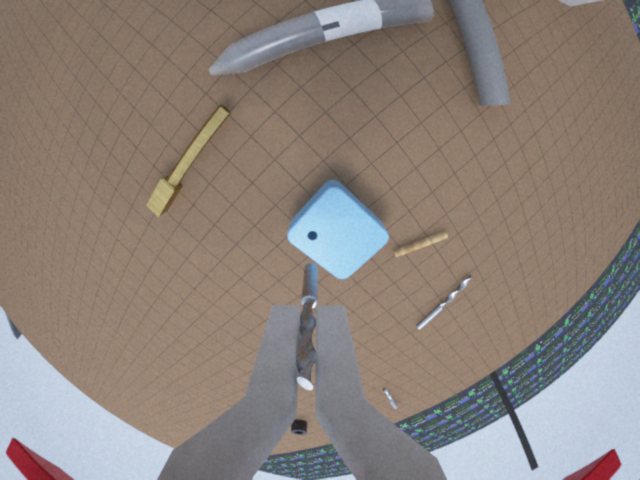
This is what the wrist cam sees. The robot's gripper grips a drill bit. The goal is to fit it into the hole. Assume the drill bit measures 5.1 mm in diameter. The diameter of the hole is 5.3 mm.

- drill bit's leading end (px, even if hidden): (310, 268)
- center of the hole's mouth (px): (312, 235)
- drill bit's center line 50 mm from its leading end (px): (306, 362)
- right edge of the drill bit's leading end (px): (316, 268)
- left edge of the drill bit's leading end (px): (305, 267)
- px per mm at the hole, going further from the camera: 1.8
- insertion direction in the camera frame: [0.00, -0.45, 0.90]
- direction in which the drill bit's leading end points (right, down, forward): [0.00, -0.32, 0.95]
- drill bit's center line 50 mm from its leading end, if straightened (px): (306, 379)
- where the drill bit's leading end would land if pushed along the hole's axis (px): (312, 235)
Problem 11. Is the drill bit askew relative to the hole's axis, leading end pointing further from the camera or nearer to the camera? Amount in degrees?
further, 8°
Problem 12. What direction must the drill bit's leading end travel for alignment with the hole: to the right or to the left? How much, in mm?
0.0 mm
